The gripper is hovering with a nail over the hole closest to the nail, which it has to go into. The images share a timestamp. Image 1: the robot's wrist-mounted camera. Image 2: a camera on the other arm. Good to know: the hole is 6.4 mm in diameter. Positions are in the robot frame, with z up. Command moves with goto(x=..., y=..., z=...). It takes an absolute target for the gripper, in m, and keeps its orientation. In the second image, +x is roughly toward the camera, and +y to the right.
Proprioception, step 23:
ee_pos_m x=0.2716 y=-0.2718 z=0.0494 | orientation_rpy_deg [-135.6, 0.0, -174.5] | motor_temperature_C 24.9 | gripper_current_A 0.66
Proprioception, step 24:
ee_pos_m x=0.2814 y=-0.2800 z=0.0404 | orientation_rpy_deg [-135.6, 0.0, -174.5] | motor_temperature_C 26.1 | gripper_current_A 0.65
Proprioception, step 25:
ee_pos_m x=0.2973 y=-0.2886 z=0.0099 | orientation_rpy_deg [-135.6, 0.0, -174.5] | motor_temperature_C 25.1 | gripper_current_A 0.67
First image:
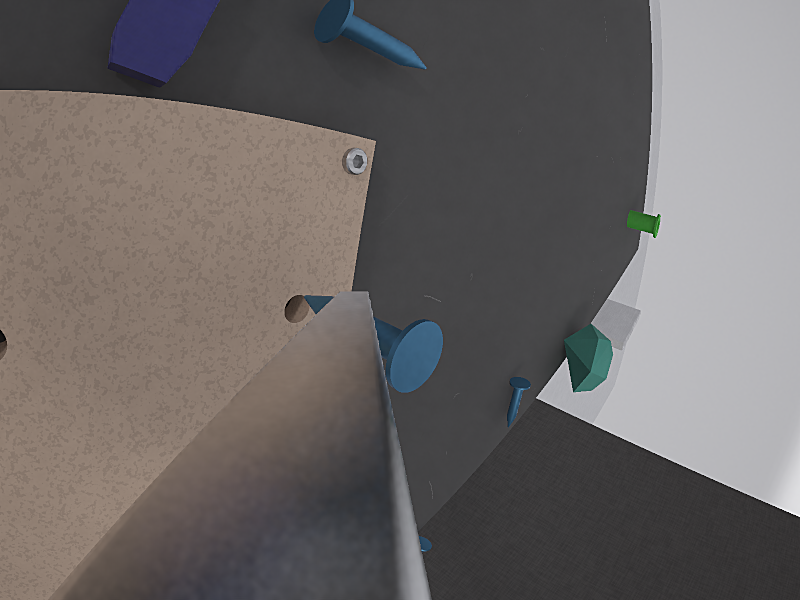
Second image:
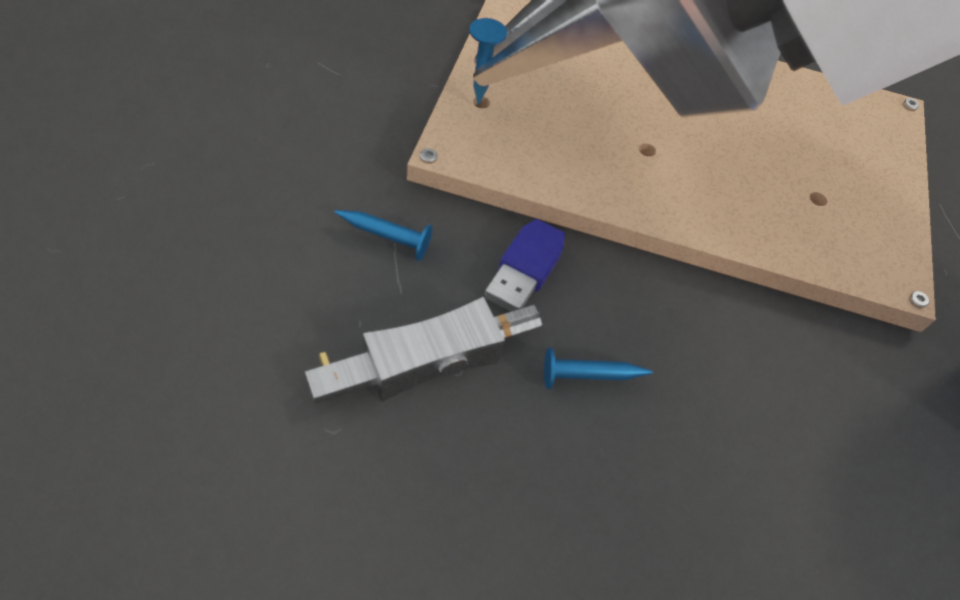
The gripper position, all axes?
x=0.2973 y=-0.2886 z=0.0099
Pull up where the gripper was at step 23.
x=0.2716 y=-0.2718 z=0.0494
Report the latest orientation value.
[-135.6, 0.0, -174.5]
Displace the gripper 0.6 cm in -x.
goto(x=0.2913, y=-0.2886, z=0.0099)
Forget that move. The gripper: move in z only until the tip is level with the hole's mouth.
goto(x=0.2973, y=-0.2886, z=0.0078)
